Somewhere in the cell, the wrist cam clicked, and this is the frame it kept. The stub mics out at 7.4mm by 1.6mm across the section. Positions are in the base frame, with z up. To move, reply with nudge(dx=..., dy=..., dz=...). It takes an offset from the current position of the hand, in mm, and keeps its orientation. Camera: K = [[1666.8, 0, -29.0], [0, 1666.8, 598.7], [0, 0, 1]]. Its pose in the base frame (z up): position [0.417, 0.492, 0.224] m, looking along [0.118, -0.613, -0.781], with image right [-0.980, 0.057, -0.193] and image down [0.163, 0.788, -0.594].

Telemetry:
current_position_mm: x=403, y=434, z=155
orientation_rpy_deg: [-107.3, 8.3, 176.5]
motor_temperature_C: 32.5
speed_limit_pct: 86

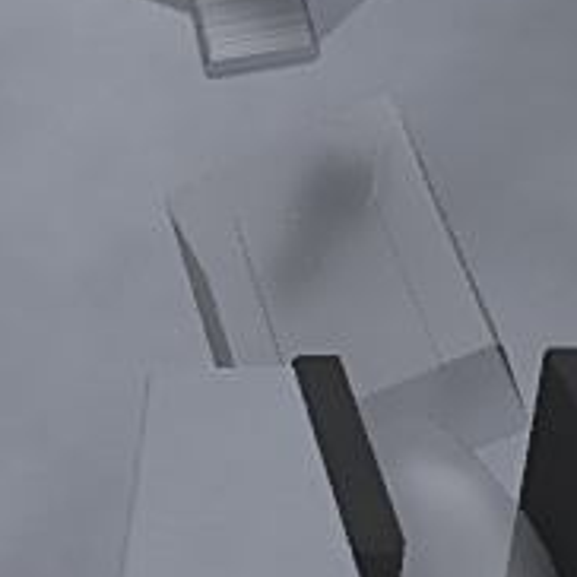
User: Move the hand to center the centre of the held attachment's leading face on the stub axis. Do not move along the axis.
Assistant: nudge(dx=0, dy=0, dz=0)
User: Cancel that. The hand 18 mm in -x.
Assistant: nudge(dx=-18, dy=0, dz=0)
